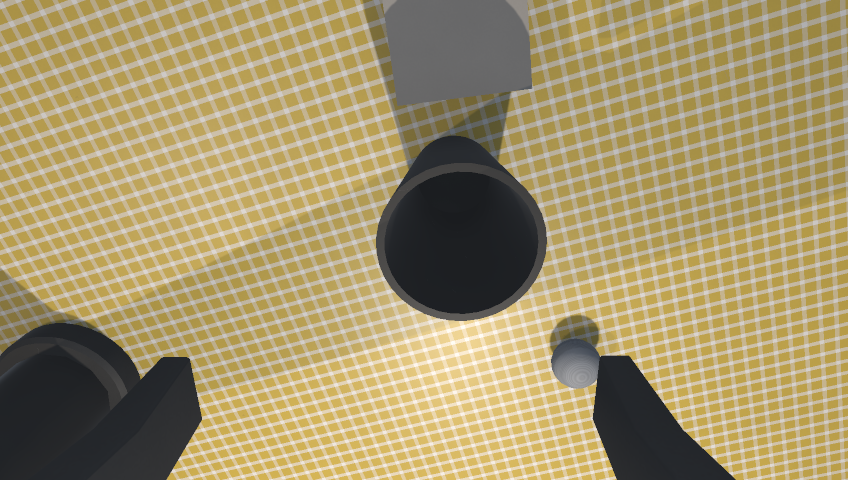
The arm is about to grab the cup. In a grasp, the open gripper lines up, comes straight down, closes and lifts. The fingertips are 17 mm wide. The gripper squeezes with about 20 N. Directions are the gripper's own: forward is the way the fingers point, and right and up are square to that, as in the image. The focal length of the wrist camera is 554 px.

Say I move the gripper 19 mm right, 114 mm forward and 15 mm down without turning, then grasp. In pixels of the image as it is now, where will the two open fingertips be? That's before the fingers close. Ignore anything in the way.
[357, 251] and [566, 249]

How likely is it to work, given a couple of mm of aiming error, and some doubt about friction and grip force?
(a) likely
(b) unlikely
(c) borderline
a
